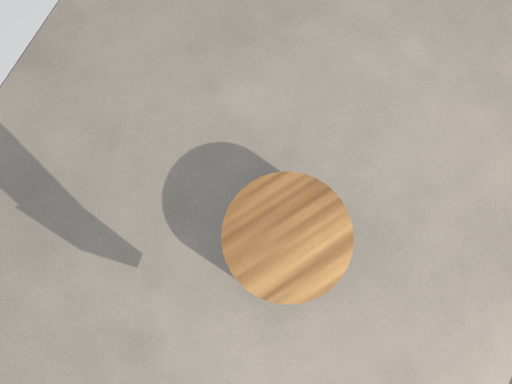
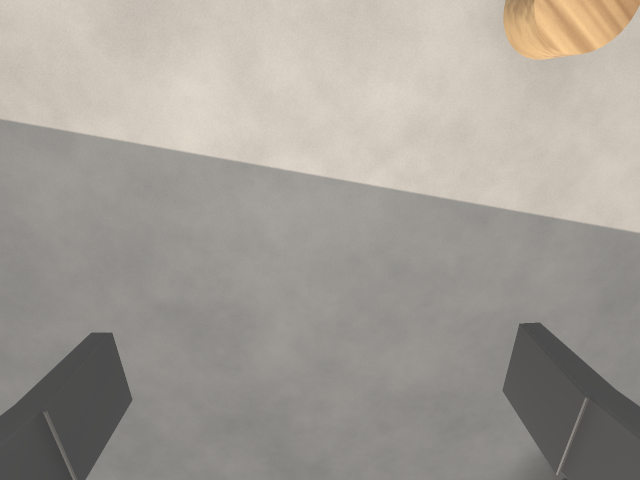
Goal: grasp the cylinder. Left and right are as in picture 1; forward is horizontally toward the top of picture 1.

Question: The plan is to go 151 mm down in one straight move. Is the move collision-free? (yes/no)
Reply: no
